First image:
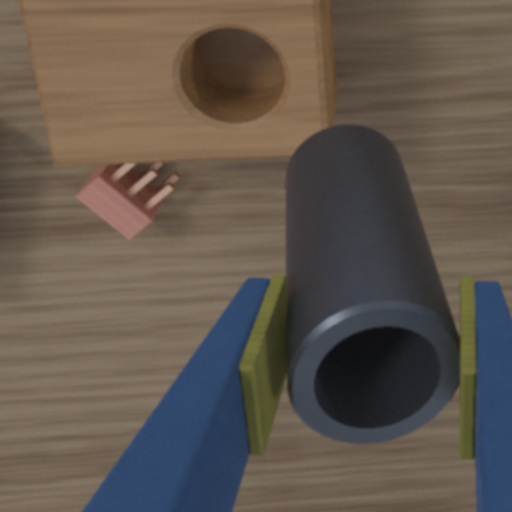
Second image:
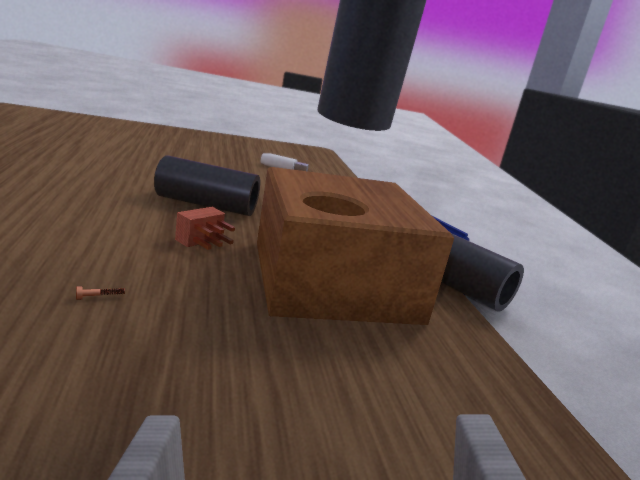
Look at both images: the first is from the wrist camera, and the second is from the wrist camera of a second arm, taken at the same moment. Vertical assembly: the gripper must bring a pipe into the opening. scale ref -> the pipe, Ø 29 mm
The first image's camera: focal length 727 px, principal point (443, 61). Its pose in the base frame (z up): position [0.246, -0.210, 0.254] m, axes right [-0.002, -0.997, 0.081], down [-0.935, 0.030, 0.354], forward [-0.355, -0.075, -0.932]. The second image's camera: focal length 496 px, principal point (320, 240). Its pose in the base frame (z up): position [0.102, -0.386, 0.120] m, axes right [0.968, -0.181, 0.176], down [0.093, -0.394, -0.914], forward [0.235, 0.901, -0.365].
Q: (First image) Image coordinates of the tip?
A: (345, 178)
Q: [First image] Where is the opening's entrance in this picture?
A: (231, 78)
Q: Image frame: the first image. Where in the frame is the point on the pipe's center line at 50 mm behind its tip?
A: (367, 311)
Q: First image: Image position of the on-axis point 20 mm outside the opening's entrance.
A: (217, 106)
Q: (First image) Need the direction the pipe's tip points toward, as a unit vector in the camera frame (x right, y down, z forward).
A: [-0.20, -0.34, 0.92]
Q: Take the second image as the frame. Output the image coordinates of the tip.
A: (354, 117)
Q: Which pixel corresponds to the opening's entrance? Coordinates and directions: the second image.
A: (334, 202)
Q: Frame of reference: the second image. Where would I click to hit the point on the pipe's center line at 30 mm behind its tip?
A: (374, 35)
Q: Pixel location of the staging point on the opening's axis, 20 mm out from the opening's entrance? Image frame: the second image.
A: (342, 163)
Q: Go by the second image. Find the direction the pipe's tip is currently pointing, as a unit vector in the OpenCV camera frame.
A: [-0.21, 0.86, 0.47]
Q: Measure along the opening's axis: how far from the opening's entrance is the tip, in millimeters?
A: 46.2 mm
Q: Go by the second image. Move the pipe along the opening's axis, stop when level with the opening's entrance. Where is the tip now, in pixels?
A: (331, 228)
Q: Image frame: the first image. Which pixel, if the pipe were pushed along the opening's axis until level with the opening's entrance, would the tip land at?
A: (352, 101)
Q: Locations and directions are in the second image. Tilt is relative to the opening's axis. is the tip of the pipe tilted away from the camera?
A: yes
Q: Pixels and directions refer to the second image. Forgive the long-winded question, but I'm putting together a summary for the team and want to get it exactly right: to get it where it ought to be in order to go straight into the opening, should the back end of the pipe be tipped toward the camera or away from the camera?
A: Away
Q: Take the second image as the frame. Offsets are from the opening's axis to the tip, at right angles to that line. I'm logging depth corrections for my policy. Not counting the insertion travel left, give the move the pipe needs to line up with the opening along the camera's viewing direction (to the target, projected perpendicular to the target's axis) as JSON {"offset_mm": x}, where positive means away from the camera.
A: {"offset_mm": 36.3}
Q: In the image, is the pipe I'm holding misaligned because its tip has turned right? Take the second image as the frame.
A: No
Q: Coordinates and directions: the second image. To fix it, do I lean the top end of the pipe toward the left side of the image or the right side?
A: Left side
